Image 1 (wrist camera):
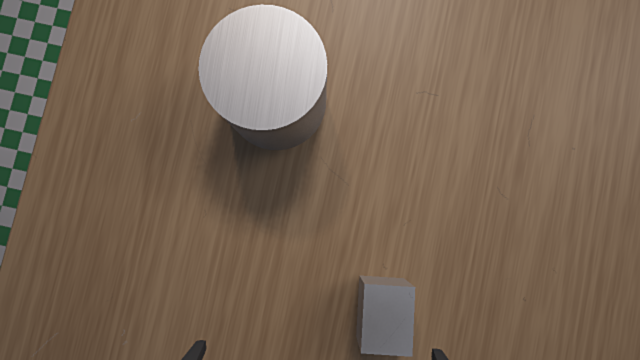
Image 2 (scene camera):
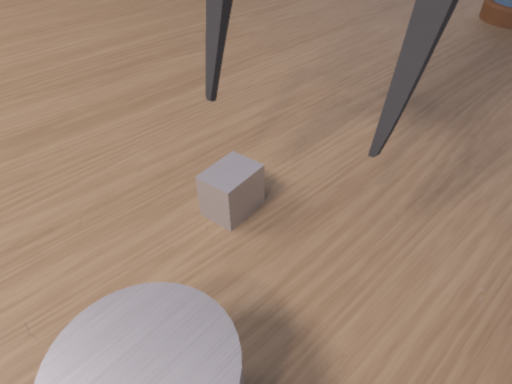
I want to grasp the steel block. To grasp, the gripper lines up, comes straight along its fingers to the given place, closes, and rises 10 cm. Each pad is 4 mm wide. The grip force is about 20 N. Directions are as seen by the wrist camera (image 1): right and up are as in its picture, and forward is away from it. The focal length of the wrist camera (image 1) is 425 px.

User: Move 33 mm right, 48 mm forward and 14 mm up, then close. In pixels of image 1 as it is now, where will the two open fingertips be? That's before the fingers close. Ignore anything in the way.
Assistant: [306, 272] and [476, 278]

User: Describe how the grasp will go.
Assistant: It's held firmly, and lifts cleanly.

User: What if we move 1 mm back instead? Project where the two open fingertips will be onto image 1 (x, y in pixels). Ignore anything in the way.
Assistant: [205, 344] and [432, 352]

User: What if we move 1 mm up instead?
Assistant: [206, 342] and [431, 350]

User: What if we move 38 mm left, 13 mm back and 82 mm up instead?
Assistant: [71, 96] and [319, 104]

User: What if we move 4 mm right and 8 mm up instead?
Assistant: [217, 322] and [443, 330]

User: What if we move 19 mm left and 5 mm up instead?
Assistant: [152, 331] and [377, 339]
